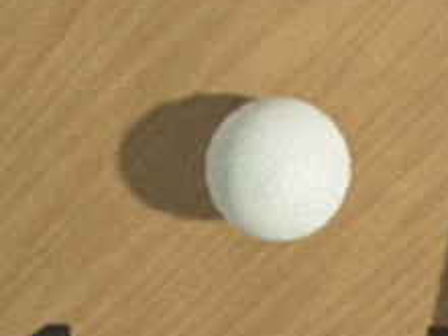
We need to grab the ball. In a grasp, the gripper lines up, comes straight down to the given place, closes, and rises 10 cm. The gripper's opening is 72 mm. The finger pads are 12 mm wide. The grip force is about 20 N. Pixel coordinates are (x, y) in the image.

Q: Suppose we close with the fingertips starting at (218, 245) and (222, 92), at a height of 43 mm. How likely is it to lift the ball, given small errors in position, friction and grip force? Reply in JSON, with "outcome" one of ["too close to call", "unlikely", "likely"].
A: {"outcome": "too close to call"}
